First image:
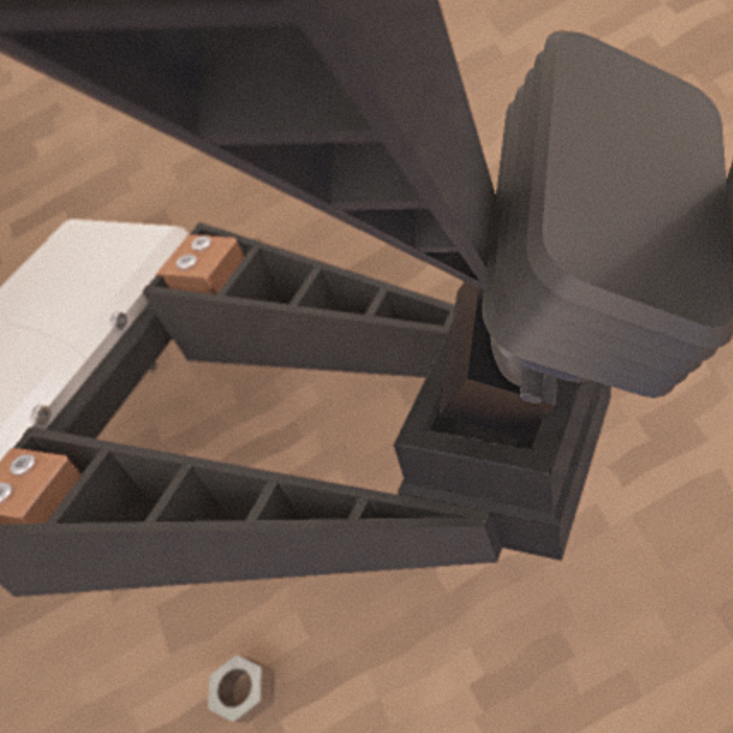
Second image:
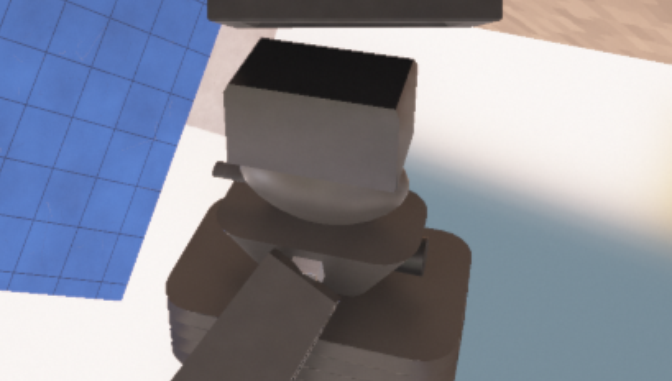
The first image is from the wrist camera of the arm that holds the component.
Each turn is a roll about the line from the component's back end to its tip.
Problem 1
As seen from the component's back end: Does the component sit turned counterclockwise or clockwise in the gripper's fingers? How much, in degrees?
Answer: clockwise, 2°
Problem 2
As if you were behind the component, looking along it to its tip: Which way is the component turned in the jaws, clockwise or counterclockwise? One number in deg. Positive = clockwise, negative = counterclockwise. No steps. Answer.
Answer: +2
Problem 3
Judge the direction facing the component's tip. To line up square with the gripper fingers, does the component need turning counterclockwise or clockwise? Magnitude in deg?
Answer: clockwise, 2°
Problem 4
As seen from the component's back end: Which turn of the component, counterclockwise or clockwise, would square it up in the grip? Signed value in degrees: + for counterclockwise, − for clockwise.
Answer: +2
